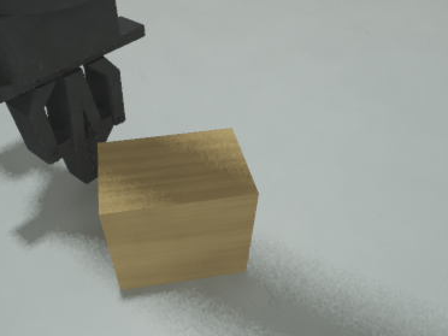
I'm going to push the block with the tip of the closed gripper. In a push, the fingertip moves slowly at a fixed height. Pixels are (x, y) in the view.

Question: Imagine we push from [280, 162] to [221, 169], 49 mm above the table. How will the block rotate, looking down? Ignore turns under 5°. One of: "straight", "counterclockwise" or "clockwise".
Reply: straight
